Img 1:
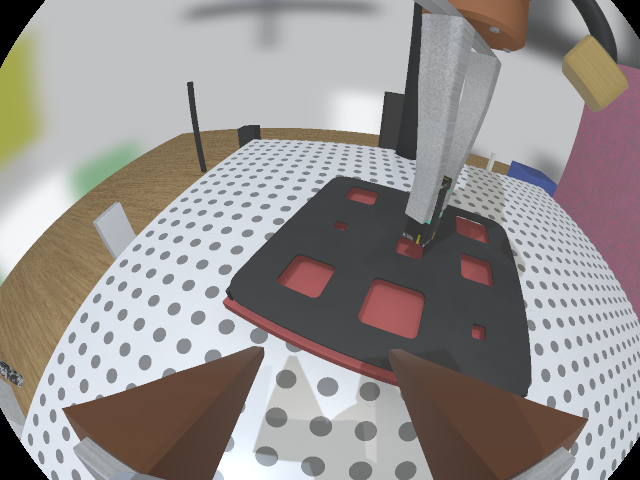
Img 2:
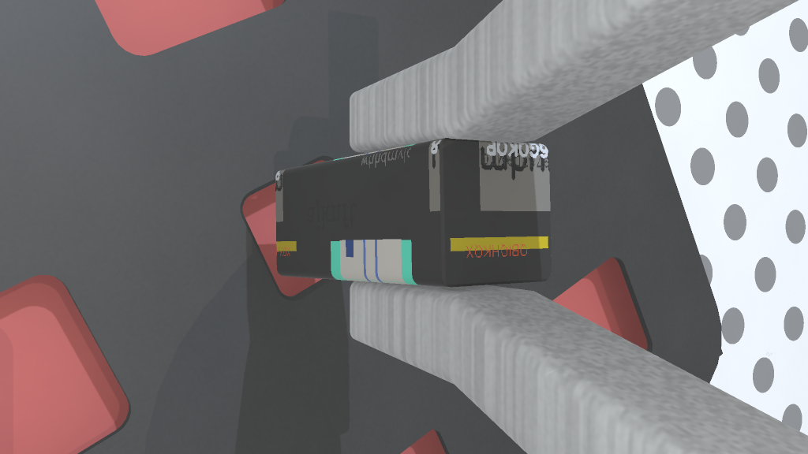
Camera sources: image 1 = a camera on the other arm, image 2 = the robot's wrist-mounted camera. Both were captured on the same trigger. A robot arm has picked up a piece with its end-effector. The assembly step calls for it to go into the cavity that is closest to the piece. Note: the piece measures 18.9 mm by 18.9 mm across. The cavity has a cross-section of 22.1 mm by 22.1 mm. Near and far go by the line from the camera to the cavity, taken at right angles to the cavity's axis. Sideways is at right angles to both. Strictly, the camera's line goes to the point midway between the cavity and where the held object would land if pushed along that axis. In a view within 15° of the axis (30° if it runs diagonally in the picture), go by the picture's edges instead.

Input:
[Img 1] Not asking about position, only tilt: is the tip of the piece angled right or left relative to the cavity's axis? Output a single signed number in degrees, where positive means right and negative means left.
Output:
1.9
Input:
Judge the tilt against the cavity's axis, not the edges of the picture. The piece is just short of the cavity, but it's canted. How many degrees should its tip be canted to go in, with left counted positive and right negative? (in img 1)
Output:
+1.9°
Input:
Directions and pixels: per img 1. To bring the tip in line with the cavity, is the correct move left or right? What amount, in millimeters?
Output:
3.6 mm left
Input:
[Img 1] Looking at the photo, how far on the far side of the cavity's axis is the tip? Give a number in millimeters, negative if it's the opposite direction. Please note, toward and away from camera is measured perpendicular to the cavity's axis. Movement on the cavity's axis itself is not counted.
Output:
-2.3
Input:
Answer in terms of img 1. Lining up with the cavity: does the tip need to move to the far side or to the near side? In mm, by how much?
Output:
2.3 mm to the far side
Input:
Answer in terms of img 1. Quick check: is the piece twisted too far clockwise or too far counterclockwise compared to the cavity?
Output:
clockwise
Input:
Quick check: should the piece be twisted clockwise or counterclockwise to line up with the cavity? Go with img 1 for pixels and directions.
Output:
counterclockwise
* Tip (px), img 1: [418, 236]
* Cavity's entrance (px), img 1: [410, 246]
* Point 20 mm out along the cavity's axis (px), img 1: [417, 227]
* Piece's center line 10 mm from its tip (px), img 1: [422, 225]
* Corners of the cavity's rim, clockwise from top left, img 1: [399, 235], [424, 242], [421, 259], [394, 251]
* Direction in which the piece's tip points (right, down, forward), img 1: [-0.01, 0.78, 0.63]
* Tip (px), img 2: [322, 222]
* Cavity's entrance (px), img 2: [309, 227]
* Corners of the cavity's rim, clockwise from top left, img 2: [238, 201], [331, 154], [373, 250], [287, 302]
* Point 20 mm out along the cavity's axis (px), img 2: [357, 226]
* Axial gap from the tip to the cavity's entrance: 14.4 mm
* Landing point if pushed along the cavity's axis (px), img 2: [290, 223]
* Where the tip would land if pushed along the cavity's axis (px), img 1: [413, 250]
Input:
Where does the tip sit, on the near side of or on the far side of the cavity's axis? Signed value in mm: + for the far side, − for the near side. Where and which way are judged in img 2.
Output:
-4.2
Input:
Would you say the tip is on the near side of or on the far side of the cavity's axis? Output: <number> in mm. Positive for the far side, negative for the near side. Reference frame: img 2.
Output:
-4.2
